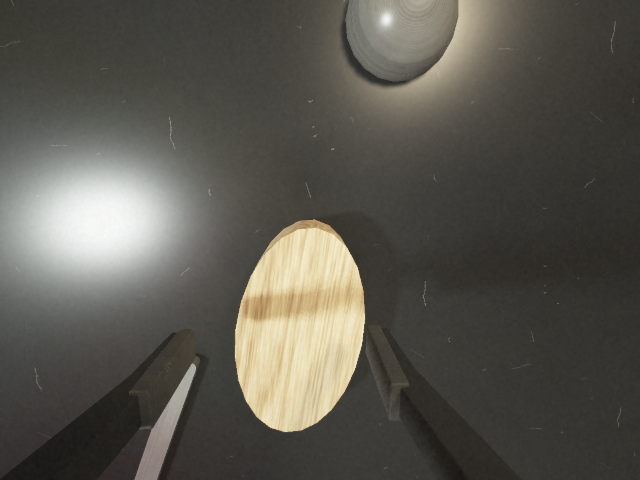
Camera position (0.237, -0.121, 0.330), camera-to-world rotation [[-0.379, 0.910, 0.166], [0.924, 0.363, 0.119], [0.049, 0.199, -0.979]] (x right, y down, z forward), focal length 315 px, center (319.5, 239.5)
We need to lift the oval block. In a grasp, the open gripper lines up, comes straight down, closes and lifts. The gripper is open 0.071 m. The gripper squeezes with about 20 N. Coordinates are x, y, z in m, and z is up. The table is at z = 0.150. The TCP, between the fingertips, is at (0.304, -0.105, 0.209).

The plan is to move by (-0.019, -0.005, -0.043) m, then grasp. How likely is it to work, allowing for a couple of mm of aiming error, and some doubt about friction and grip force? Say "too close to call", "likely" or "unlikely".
too close to call

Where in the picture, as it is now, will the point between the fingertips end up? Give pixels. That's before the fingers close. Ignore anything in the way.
(290, 267)
